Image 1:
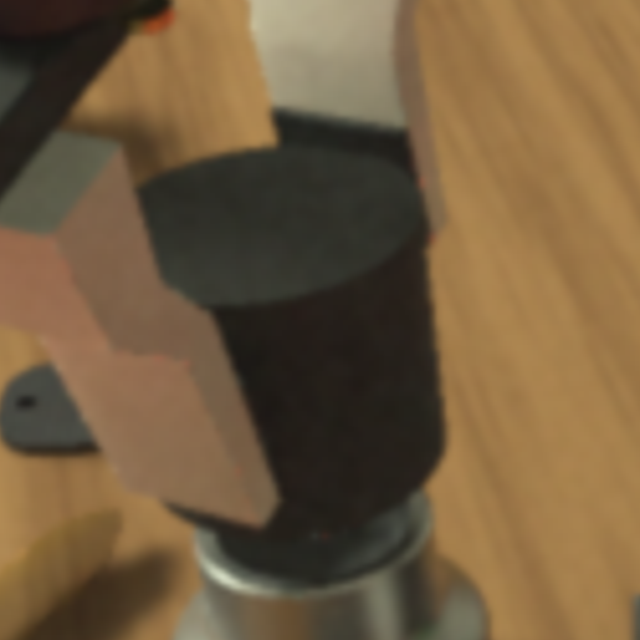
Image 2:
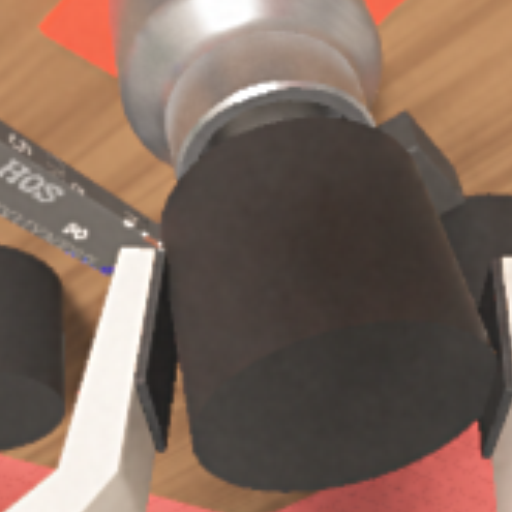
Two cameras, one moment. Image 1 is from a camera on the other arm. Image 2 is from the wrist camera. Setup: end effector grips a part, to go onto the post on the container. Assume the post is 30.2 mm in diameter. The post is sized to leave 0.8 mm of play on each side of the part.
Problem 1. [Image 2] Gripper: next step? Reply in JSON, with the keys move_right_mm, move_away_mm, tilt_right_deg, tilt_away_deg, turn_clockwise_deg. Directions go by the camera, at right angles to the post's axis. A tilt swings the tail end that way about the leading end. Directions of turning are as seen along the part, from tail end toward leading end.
{"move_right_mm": 0.3, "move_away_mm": 0.4, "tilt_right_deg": 1, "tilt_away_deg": 0, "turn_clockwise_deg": 0}
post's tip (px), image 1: [312, 518]
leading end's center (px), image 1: [298, 450]
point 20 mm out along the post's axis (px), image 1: [291, 384]
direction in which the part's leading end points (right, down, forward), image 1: [0.08, 0.79, 0.61]
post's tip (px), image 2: [280, 167]
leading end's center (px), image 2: [294, 218]
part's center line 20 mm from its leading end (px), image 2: [326, 335]
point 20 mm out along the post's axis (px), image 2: [311, 271]
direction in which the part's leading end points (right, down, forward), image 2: [-0.23, -0.77, 0.60]
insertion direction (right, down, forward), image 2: [-0.24, -0.76, 0.60]
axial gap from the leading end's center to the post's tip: 10.6 mm
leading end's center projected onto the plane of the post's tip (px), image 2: [278, 165]
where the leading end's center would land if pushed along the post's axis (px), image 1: [309, 519]
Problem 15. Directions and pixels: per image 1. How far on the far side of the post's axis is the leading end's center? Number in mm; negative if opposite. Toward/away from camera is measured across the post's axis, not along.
-0.1
